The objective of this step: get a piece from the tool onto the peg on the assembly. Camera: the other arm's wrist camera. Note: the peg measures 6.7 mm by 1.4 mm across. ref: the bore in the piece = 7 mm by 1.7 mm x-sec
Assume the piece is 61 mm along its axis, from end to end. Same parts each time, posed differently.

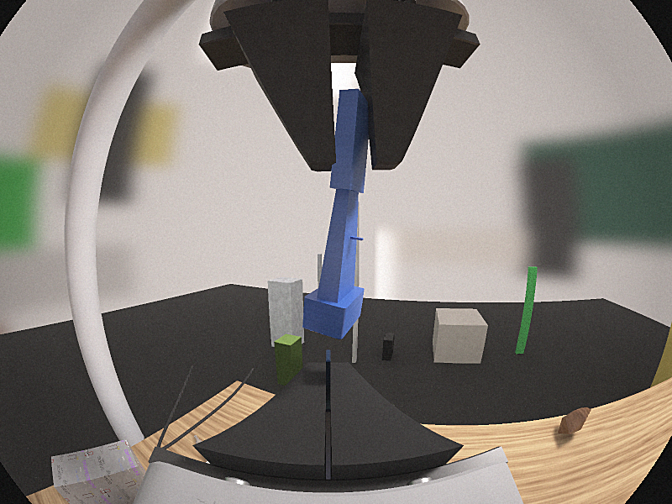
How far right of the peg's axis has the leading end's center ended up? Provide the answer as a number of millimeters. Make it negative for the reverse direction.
+1.4
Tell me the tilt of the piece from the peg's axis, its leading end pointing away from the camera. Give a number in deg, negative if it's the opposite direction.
+5
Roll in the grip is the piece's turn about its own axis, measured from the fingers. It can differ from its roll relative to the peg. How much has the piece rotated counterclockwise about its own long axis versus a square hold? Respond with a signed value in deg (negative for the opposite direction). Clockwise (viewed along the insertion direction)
-24
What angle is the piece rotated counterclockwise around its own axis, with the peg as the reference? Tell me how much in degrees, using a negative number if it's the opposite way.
-24
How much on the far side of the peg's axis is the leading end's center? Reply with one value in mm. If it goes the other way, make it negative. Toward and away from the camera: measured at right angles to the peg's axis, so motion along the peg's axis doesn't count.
-0.4

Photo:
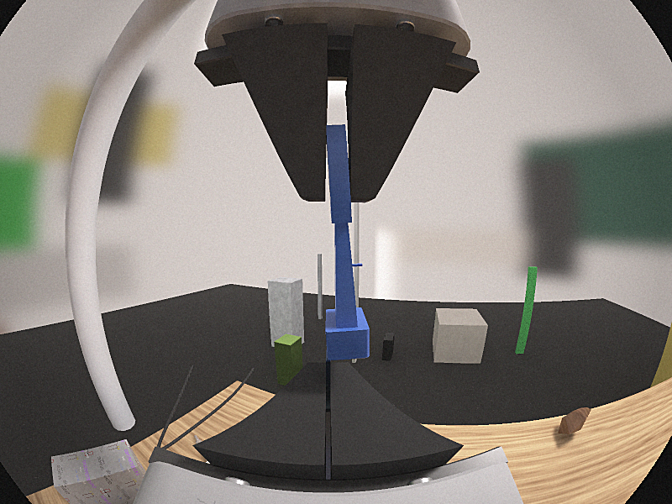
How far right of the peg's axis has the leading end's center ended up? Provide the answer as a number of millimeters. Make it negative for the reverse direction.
+5.4
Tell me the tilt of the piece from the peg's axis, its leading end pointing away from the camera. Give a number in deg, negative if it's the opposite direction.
+1
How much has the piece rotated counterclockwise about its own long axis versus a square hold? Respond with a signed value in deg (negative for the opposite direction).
0
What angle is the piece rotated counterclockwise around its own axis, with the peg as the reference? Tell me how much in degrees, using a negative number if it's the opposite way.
0
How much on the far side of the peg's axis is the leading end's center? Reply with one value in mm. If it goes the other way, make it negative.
+0.9

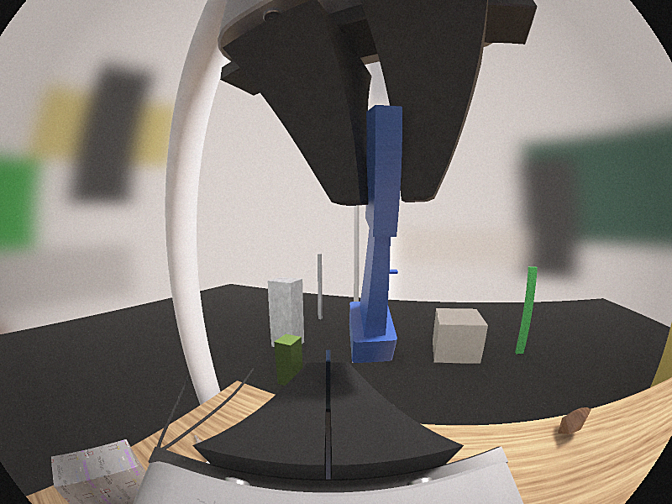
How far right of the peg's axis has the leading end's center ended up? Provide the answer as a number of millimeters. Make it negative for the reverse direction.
+12.0
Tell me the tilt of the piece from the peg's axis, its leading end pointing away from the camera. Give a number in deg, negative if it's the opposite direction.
+20
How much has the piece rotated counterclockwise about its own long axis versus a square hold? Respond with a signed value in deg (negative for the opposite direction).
+23
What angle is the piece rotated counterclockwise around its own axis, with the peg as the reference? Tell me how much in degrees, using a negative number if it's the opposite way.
-1
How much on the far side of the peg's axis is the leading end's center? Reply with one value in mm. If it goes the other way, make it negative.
+1.6

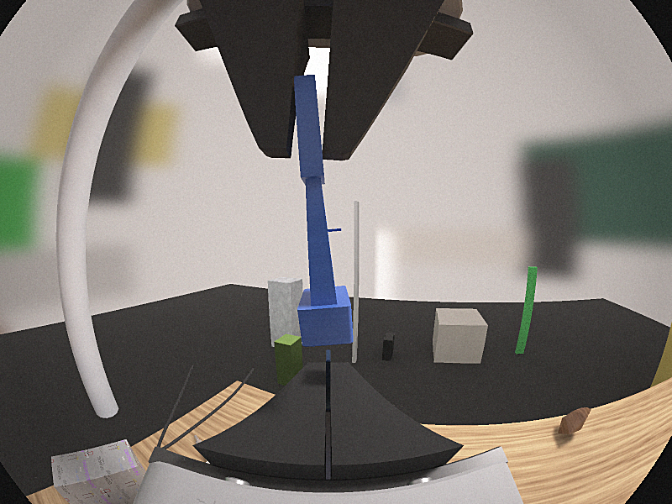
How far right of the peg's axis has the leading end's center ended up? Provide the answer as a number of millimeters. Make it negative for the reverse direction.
-0.1
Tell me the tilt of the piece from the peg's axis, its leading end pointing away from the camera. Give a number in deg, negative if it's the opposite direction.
0
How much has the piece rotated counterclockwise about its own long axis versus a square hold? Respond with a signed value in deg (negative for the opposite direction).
0
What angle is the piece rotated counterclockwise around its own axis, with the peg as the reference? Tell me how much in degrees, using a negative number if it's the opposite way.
0
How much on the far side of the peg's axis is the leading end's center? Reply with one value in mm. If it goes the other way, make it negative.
-8.8

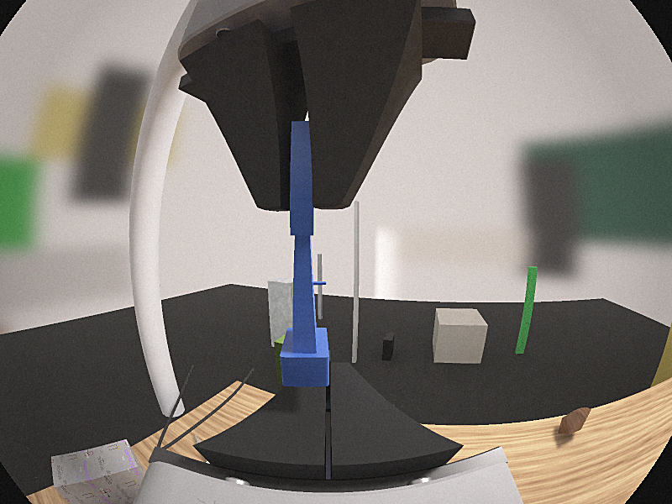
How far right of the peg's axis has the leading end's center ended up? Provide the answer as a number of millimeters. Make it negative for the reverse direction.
-6.1
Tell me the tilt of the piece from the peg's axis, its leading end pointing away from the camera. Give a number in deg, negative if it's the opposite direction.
0
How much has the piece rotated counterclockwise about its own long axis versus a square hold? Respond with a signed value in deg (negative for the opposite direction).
+21
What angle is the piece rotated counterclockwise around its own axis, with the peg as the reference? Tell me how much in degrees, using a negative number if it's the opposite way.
+3
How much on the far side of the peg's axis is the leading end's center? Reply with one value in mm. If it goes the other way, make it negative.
-7.8
